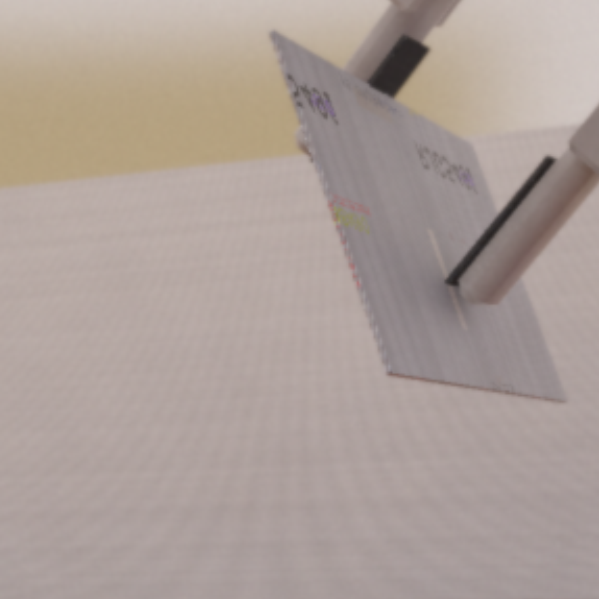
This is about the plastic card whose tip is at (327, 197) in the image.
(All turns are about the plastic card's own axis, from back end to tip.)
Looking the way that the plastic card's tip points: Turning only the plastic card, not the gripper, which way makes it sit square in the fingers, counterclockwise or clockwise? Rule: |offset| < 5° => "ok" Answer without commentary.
clockwise

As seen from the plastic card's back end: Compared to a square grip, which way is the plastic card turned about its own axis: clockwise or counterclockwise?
counterclockwise
